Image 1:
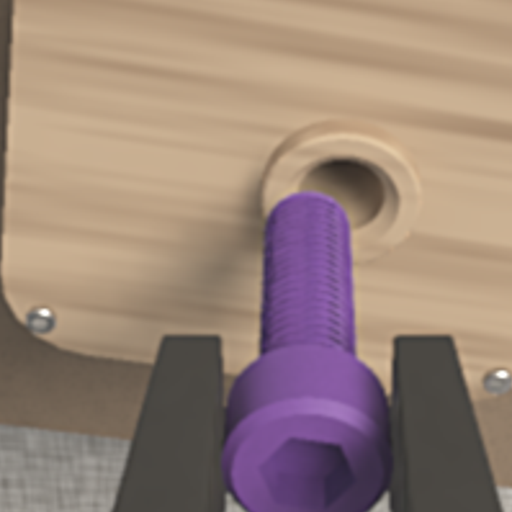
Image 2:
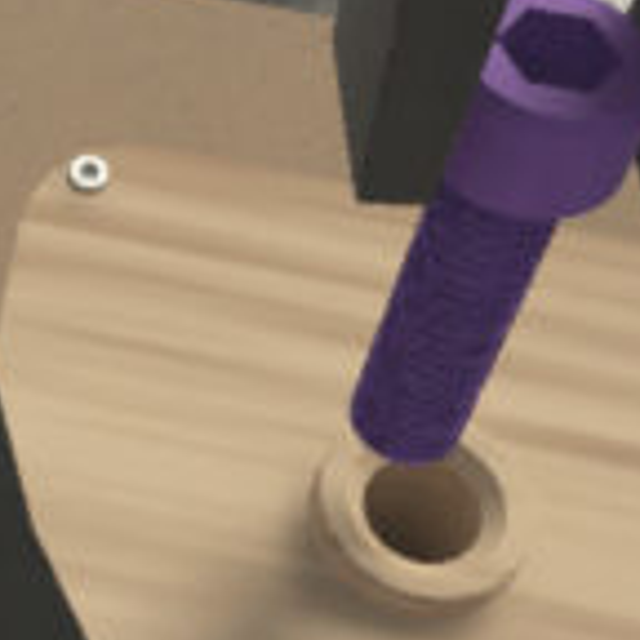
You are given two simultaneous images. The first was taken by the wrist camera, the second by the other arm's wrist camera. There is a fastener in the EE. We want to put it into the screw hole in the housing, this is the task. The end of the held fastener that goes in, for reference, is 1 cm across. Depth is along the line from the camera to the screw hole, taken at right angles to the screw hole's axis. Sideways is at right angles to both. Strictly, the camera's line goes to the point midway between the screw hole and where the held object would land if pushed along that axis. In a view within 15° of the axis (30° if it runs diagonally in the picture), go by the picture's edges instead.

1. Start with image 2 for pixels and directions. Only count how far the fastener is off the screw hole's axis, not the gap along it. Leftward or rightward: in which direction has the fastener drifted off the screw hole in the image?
Leftward
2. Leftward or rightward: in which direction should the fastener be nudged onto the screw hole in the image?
Rightward
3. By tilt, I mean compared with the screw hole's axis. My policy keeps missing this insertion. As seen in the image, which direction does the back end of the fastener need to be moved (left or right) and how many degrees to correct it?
Right, 4 degrees
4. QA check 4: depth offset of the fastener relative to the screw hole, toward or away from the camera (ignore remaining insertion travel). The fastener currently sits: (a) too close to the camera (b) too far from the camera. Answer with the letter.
b
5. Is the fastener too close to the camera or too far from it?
Too far
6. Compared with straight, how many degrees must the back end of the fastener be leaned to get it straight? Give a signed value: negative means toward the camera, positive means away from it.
-6°
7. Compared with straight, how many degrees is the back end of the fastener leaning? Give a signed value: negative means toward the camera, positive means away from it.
+6°
